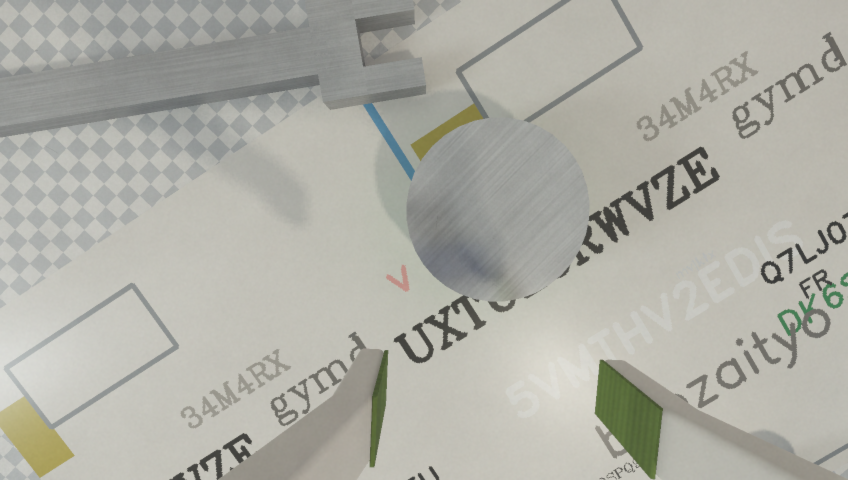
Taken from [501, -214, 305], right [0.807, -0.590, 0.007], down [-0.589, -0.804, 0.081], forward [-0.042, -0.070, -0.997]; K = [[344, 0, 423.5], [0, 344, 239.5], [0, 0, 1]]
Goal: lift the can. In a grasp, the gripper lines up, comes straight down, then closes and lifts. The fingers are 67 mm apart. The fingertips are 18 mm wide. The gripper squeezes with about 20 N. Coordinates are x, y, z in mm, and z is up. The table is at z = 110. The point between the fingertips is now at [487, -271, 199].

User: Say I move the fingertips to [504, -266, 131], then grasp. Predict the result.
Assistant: It slips out as the fingers close.
